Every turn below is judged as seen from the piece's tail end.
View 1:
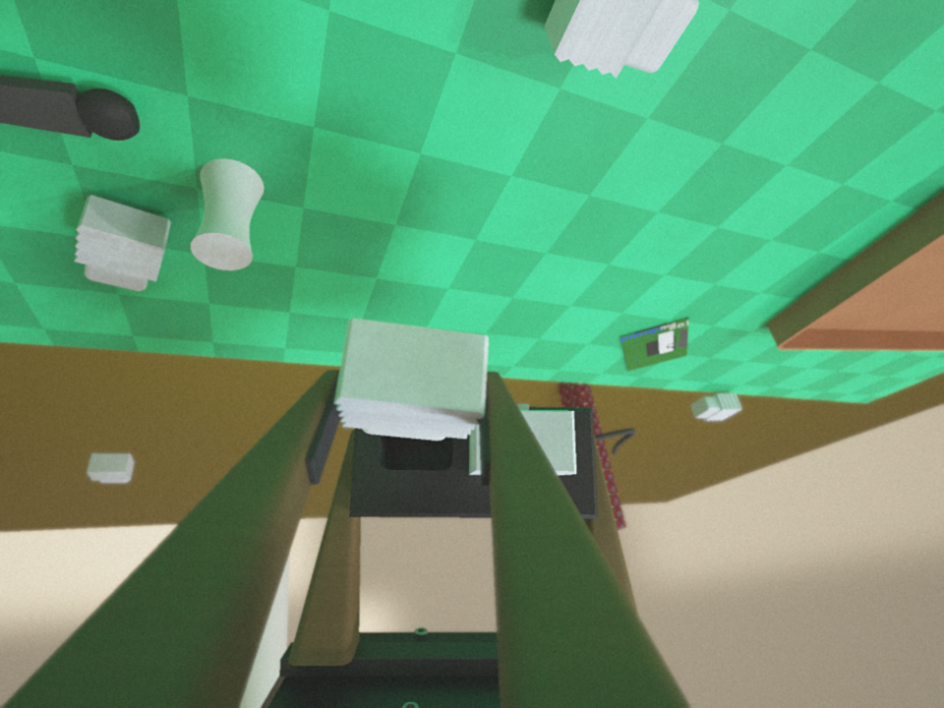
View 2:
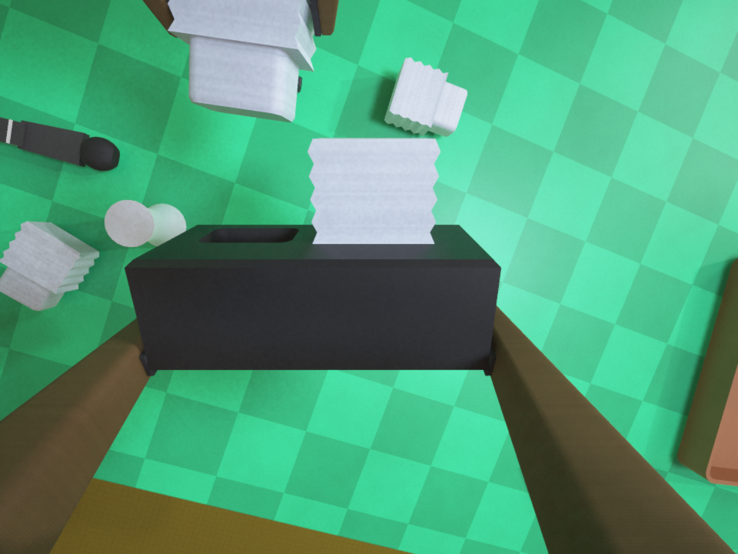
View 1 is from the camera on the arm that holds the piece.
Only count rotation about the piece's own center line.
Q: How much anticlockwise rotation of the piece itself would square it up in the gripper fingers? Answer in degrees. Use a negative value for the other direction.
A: 3

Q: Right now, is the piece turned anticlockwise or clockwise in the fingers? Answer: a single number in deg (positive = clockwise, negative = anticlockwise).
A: 3
